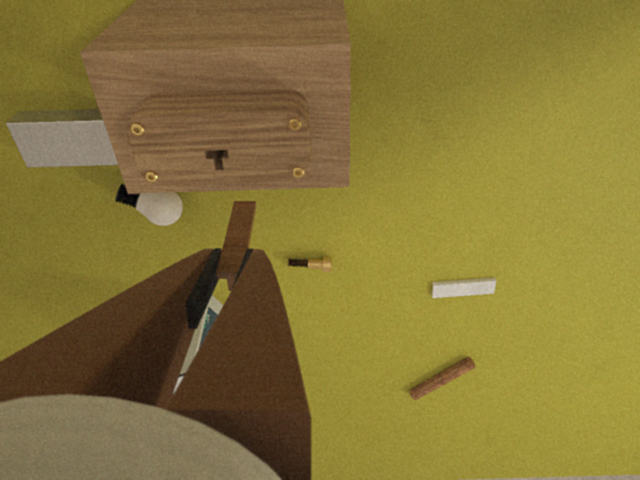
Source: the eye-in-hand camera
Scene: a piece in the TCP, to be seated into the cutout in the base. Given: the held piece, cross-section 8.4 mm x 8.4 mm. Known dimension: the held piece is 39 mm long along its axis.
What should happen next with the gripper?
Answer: Turn the piece 2° anticlockwise, as seen from its tail end. Move the piece 15.3 mm to the left and 3.3 mm toward the viewer. Then guide it straight in.
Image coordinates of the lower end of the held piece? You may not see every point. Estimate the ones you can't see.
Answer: (245, 209)
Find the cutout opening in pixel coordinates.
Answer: (217, 160)
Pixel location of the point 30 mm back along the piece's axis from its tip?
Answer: (235, 262)
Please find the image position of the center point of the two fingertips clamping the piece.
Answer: (234, 259)
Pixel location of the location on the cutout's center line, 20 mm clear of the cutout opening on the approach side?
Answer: (209, 187)
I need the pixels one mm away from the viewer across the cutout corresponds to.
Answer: 2.0
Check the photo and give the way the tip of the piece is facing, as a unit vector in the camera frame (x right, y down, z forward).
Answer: [0.00, -0.64, 0.77]
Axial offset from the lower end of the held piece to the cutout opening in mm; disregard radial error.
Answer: 24.3 mm
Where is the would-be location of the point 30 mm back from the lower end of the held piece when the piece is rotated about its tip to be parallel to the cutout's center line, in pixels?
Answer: (236, 262)
